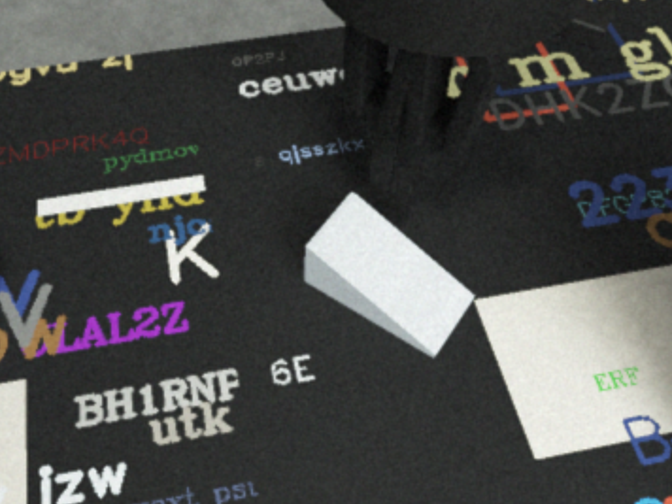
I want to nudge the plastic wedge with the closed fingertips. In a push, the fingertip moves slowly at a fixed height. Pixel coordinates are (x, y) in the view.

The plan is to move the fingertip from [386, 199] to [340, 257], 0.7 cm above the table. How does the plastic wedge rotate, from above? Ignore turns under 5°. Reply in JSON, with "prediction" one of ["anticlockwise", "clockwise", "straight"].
{"prediction": "anticlockwise"}

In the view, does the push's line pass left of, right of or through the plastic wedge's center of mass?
Left of it

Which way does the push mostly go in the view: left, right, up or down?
down
